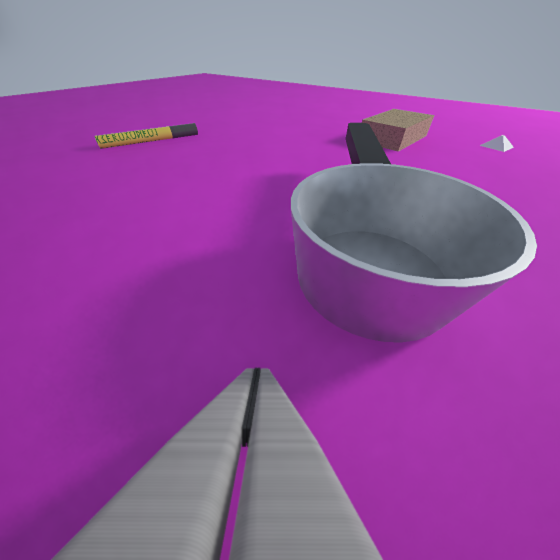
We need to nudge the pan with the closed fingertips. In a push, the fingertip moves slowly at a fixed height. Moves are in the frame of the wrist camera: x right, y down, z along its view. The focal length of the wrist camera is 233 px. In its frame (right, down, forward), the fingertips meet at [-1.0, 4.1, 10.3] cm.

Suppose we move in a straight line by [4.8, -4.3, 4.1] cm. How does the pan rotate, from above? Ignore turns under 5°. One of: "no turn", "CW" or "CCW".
no turn

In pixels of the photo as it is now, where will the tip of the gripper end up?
[342, 277]
